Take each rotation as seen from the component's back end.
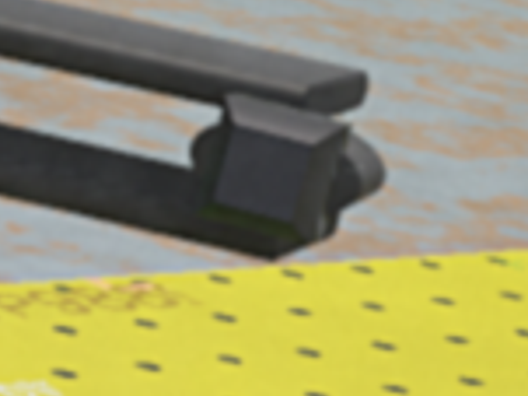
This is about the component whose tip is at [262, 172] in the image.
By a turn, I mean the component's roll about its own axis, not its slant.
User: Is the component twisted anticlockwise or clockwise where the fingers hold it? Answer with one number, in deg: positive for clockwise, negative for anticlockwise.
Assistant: -3
